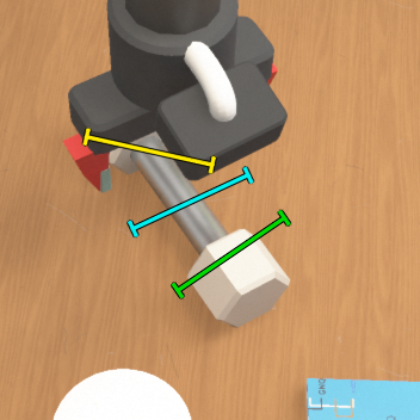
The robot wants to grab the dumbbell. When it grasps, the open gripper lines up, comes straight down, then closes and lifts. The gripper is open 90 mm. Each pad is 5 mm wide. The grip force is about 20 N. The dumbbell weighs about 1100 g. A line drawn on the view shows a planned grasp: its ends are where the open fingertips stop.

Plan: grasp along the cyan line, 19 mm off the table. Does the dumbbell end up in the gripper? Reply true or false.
true
